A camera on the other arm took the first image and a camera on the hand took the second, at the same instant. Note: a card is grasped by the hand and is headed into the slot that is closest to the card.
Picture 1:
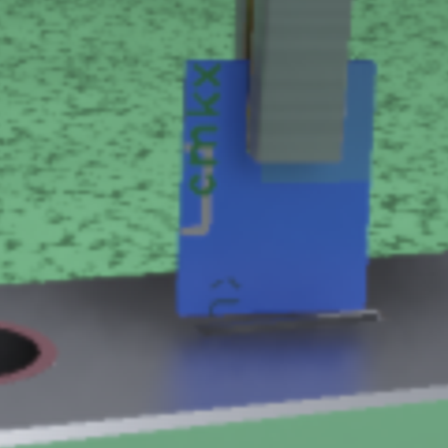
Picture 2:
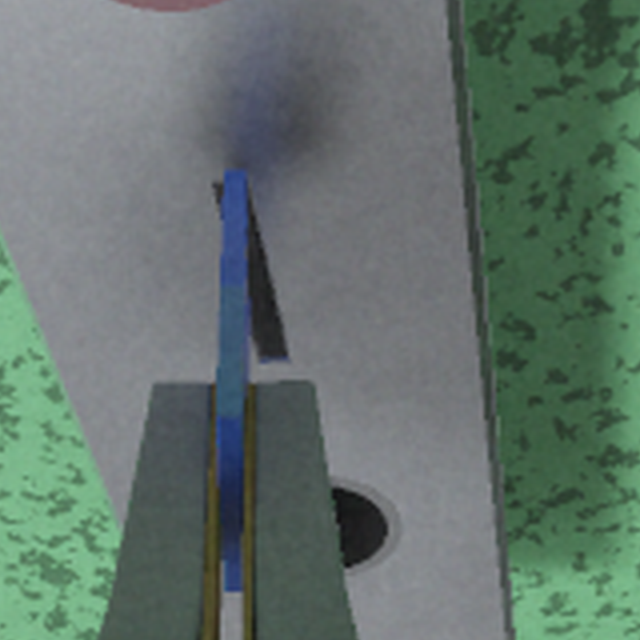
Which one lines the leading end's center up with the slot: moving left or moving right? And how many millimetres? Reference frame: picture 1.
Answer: right, 3.0 mm
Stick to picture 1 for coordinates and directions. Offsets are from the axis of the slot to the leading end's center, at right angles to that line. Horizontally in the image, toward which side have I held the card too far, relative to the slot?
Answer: The left.
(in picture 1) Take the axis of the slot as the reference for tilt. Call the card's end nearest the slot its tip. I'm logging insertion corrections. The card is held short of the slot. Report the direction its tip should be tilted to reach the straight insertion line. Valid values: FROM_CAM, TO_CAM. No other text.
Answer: FROM_CAM
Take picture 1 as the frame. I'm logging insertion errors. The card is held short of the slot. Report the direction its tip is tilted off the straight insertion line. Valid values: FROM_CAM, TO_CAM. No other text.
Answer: TO_CAM
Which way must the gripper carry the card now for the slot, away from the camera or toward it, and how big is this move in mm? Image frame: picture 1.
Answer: Away from the camera, 2.4 mm.
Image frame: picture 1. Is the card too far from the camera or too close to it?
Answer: Too close to the camera, by 2.4 mm.
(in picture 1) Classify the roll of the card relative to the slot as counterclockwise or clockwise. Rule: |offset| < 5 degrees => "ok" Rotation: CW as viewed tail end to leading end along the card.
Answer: clockwise
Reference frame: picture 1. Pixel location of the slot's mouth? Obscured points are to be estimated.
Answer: (293, 322)
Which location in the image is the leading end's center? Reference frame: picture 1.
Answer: (270, 311)
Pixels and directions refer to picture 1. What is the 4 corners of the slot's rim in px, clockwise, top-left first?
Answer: (197, 325), (377, 310), (387, 318), (206, 334)
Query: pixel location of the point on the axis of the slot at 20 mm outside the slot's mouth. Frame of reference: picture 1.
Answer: (303, 170)
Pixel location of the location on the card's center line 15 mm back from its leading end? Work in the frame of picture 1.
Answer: (275, 194)
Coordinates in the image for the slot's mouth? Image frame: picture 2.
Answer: (254, 277)
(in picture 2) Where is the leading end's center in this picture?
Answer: (237, 264)
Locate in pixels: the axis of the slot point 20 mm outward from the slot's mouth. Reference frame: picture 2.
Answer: (242, 418)
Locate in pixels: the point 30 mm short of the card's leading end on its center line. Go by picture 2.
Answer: (232, 492)
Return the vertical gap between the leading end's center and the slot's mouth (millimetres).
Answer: 2.1 mm
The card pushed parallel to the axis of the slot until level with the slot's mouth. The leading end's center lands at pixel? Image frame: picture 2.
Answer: (239, 251)
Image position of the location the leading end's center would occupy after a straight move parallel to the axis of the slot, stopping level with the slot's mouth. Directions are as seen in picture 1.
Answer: (269, 326)
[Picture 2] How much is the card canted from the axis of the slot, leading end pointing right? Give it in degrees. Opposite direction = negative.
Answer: -2.7
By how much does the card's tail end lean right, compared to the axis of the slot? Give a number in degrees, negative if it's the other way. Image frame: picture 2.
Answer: 2.7
